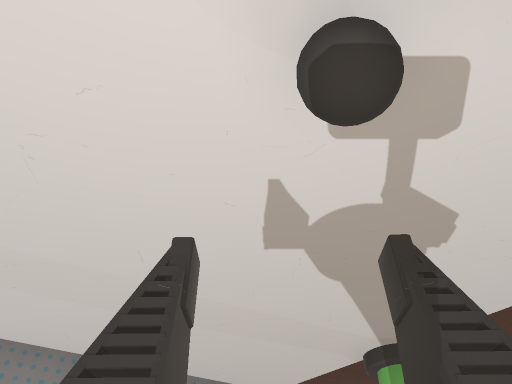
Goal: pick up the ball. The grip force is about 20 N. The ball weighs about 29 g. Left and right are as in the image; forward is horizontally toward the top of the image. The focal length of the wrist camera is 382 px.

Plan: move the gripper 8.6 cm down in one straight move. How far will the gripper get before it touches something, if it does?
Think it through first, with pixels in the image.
Path of the gripper's tip: [289, 249] to [279, 103]
Height above the table: 9.7 cm to 1.1 cm
After 6.0 cm, a finger hits the ball at [358, 123].
Answer: About 6.0 cm

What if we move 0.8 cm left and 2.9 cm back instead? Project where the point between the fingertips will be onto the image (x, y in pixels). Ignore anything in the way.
[265, 288]

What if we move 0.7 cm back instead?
[288, 259]

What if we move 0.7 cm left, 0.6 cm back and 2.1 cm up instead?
[270, 314]
